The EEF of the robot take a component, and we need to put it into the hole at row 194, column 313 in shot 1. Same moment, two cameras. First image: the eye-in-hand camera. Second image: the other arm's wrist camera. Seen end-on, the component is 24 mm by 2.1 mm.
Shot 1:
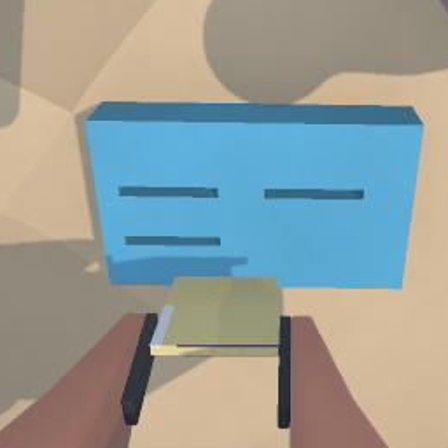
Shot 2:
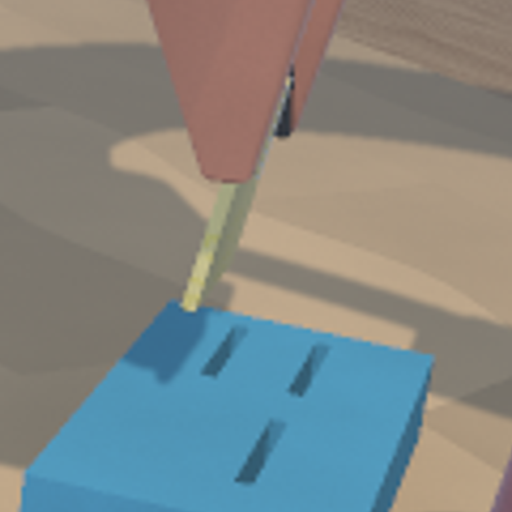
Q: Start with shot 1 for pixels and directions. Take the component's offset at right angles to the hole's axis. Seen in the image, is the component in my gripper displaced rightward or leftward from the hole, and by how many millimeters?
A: Leftward, 20.4 mm
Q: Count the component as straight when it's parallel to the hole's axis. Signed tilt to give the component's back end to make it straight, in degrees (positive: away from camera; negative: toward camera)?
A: +10°
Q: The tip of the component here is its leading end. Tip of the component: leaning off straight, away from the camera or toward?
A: Away
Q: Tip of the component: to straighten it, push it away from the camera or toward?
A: Toward
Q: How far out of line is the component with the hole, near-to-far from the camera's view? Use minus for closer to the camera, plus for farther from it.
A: +16.0 mm
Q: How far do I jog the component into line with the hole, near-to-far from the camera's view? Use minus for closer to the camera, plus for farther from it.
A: -16.0 mm
